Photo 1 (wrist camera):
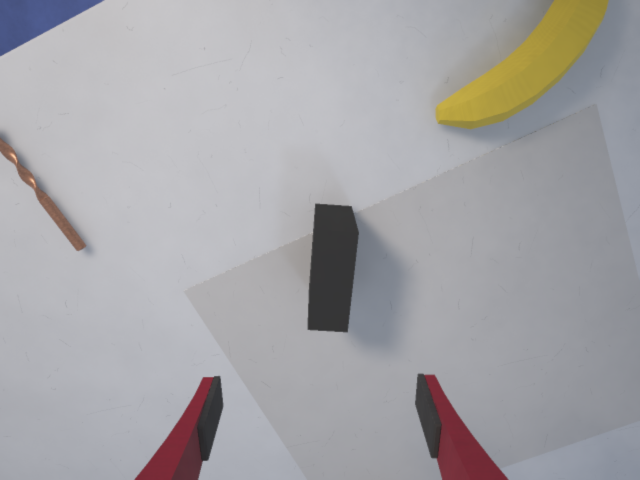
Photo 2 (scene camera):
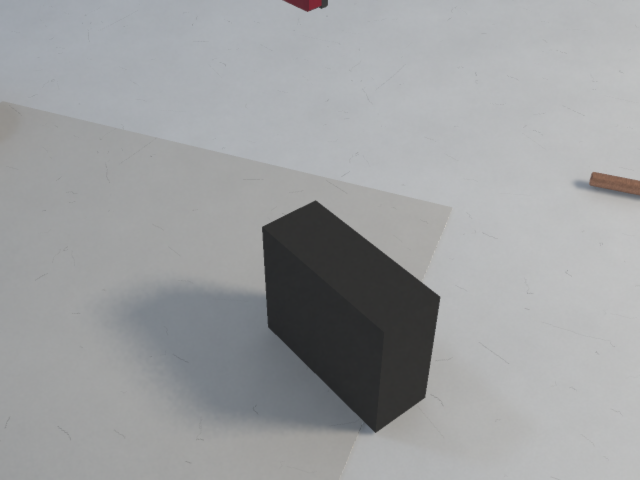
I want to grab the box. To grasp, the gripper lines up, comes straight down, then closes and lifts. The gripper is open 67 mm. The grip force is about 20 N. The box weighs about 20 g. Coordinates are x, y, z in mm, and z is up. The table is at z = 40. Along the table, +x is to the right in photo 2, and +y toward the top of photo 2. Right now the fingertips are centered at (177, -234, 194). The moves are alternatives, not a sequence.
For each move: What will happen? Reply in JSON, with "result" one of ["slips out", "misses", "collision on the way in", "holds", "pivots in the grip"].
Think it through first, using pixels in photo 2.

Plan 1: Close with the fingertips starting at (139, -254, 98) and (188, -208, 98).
Open fingertips: (265, 292) and (410, 199)
Their height above the table: 58 mm
Way in: clear.
Between the pads: nothing. They close 6 mm short of it.
Answer: {"result": "misses"}

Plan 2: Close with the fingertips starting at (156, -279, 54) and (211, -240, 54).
Open fingertips: (320, 443) and (472, 351)
Their height above the table: 14 mm
Way in: clear.
The fingers overlap it by 38 mm from their tips.
Width at the pads: 23 mm
Once gripped, the pads press on it head-on.
Weight: about 20 g
Center of mass: (344, 313), 31 mm horizontally from the middle of where it's gripped
The pads can hold that.
Answer: {"result": "holds"}

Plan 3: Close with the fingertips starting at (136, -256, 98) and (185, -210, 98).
Open fingertips: (255, 298) and (402, 204)
Their height above the table: 58 mm
Way in: clear.
Between the pads: nothing. They close 6 mm short of it.
Answer: {"result": "misses"}
